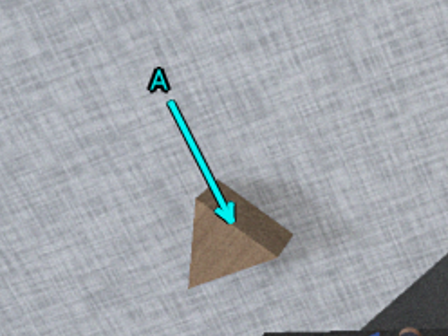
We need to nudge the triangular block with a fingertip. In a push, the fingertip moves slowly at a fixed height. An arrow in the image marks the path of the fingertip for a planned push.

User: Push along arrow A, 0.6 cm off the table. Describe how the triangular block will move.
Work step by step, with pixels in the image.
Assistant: The push goes from [171, 103] to [230, 220].
In the image, it goes mostly down.
The center of mass is at [231, 237]. Projected to the push's height, it's at [235, 232].
The push's line passes through the center of mass.
Pushing down, through the center of mass, slides it with almost no turn.
Answer: It slides along with almost no turn.
